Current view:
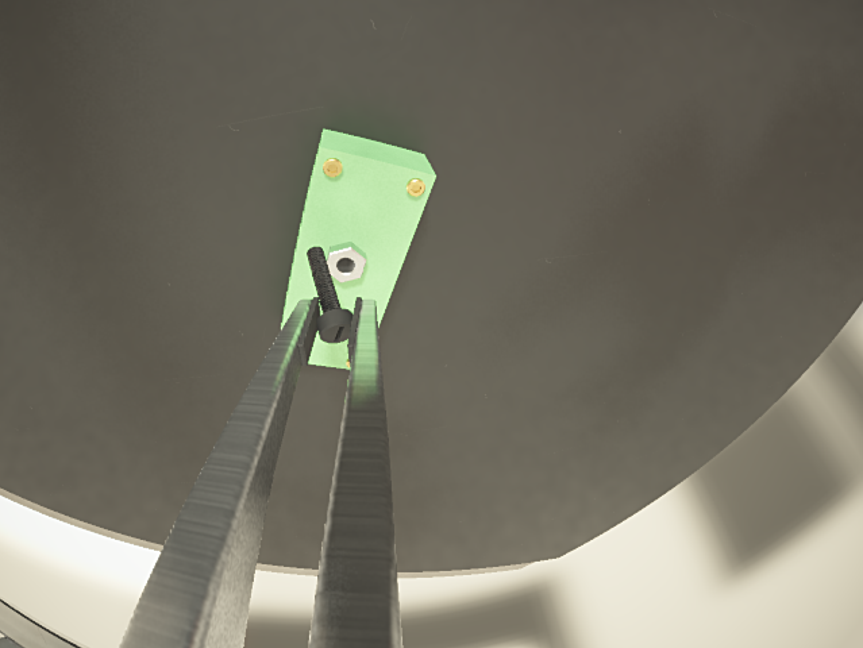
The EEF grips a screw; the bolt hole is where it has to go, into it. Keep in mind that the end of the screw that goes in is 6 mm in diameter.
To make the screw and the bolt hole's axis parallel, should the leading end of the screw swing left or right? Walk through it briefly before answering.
Leading end at (314, 251)
30 mm back along its center line: (336, 325)
If it were straight, that would be at (310, 309)
The difference has a component of 25.9 px right
At about 3.5 px/mm, that's 25.9 / 3.5 = 7.4 mm
Its back end leans asin(7.4 / 30) = 14° that way, so its leading end points left
Final answer: Right
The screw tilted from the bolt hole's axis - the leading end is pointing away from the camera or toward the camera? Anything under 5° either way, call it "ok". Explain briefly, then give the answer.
Leading end at (314, 251)
30 mm back along its center line: (336, 325)
If it were straight, that would be at (310, 309)
The difference has a component of 20.2 px away from the camera
At about 2.65 px/mm, that's 20.2 / 2.65 = 7.6 mm
Its back end leans asin(7.6 / 30) = 15° that way, so its leading end points toward the camera
Final answer: Toward
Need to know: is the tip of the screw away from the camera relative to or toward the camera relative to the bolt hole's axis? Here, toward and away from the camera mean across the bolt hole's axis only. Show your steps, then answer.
Leading end at (314, 251), bolt hole at (345, 266)
Gap along the axis ≈ 3.0 mm
Pushed straight in, it lands at (315, 247)
Its miss has a component of 18.5 px toward the camera
Scale that way ≈ 2.43 px/mm
Offset = 18.5 / 2.43 = 7.6 mm
Final answer: Toward
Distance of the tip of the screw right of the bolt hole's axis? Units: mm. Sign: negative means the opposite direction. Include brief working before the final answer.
Leading end at (314, 251), bolt hole at (345, 266)
Gap along the axis ≈ 3.0 mm
Pushed straight in, it lands at (315, 247)
Its miss has a component of 31.0 px left
Scale that way ≈ 2.87 px/mm
Offset = 31.0 / 2.87 = 10.8 mm
Final answer: -10.8
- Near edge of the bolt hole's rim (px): (346, 258)
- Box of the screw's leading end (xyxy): [306, 245, 323, 257]
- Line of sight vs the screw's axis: 48°
